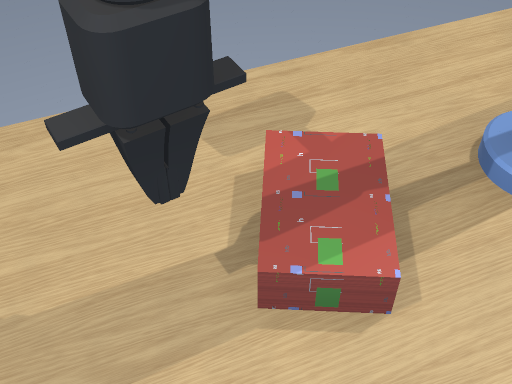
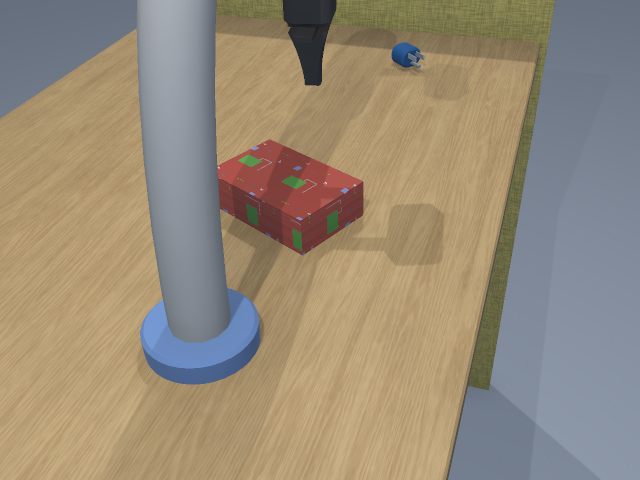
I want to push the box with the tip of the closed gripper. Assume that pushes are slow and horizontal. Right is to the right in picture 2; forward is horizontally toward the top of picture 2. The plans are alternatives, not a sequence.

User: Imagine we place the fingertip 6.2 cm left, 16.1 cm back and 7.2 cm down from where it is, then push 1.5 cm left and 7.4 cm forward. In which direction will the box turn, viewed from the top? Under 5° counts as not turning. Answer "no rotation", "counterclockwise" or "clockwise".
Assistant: clockwise

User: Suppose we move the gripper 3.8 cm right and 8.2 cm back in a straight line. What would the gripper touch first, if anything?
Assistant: Nothing

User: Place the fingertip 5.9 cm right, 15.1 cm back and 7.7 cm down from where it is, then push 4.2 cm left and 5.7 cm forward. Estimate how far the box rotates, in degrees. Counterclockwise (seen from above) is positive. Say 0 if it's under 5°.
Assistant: 25

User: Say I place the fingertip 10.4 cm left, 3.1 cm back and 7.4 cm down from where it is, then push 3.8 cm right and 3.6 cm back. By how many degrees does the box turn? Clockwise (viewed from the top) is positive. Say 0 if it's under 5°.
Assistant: 0

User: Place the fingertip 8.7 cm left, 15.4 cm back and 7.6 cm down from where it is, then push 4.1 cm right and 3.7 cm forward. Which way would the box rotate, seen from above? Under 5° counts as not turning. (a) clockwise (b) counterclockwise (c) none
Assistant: c

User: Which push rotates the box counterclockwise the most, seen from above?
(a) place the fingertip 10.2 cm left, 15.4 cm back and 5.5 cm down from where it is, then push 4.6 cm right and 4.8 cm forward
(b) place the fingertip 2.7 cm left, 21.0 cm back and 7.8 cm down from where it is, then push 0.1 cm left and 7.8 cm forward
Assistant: (b)
